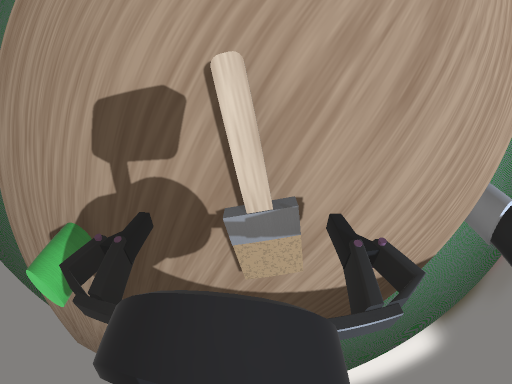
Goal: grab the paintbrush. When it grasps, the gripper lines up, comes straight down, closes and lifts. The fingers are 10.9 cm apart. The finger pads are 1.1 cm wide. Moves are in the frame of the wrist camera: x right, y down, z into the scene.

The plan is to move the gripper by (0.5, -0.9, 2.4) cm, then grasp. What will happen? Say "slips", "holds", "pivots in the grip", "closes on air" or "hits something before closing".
holds
